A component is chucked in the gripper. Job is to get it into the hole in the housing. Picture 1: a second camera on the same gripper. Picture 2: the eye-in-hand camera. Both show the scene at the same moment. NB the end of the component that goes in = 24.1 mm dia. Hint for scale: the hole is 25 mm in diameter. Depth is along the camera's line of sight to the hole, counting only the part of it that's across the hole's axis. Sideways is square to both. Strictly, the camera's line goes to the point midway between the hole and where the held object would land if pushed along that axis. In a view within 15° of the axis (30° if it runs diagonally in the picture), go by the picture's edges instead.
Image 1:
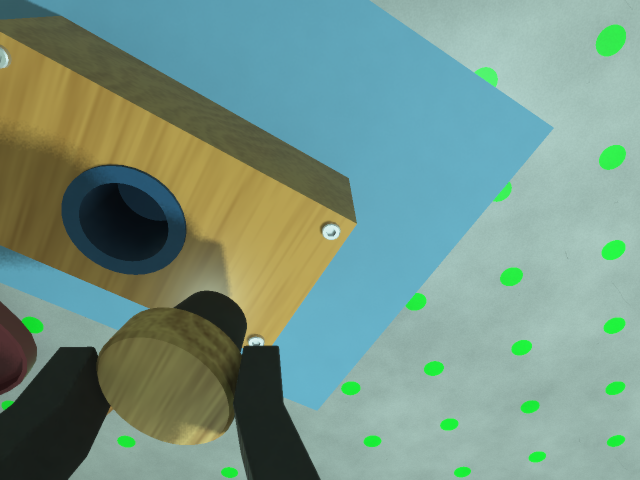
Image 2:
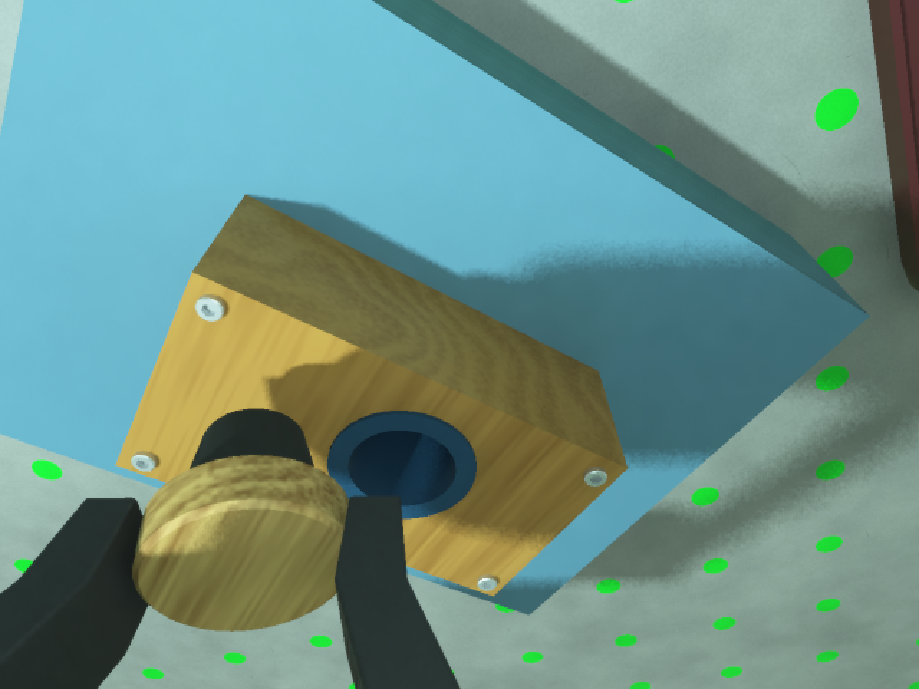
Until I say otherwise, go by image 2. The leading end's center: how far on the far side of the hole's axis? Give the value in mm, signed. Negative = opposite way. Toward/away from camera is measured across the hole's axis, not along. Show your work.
Image 2: leading end at [254, 445], hole at [402, 469]
Image 1: leading end at [214, 319], hole at [124, 223]
Let g be the gap along the axis, d the offset away from image 2's camera, and s the offset to the right in image 2
s ≈ -31.2 mm
In image 2 it looks -2.6 mm out along the axis: 0.73 g + 0.68 d + 0.1 s = -2.6
In image 1 it looks 6.7 mm out along the axis: 0.57 g - 0.71 d + 0.41 s = 6.7
Solving: g = 15.0 mm, d = -15.4 mm
=> -15.4
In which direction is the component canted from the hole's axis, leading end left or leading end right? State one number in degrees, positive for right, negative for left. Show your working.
Leading end at [254, 445]
20 mm back along its center line: [251, 530]
If it were straight, that would be at [224, 529]
The difference has a component of 26.3 px right
At about 6.15 px/mm, that's 26.3 / 6.15 = 4.3 mm
Its back end leans asin(4.3 / 20) = 12° that way, so its leading end points left
=> -12
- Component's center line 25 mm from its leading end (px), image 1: [170, 383]
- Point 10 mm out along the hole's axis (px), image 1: [109, 240]
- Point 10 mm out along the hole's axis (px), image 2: [399, 503]
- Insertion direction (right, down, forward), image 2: [-0.01, -0.58, 0.82]
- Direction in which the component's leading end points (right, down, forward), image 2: [-0.22, -0.60, 0.77]
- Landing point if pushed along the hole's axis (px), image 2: [272, 395]
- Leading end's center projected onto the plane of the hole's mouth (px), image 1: [224, 289]
